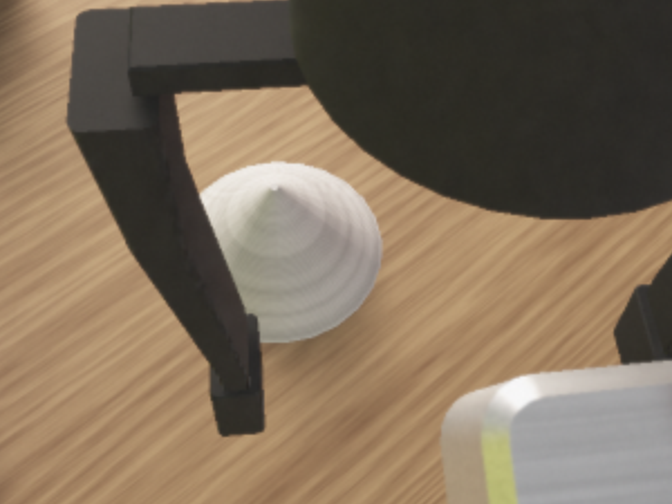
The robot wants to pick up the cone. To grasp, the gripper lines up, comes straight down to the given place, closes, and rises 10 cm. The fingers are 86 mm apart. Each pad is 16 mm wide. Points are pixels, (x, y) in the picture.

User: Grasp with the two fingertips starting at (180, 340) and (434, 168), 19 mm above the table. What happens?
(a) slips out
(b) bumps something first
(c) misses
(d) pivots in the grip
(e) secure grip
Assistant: a
